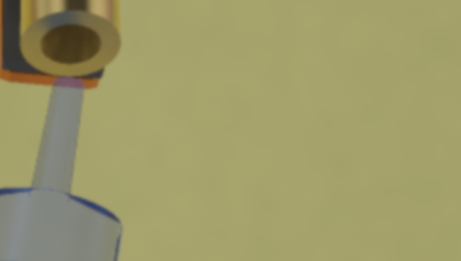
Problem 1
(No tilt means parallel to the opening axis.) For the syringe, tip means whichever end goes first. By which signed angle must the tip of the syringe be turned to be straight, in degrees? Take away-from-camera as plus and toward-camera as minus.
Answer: +11°

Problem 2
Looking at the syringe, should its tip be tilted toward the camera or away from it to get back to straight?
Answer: away

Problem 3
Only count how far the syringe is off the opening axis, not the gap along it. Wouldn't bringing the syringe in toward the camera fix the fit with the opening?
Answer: Yes

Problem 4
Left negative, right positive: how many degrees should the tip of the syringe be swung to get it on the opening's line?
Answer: -9°

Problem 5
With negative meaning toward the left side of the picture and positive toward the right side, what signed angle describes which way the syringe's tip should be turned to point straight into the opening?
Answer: -9°
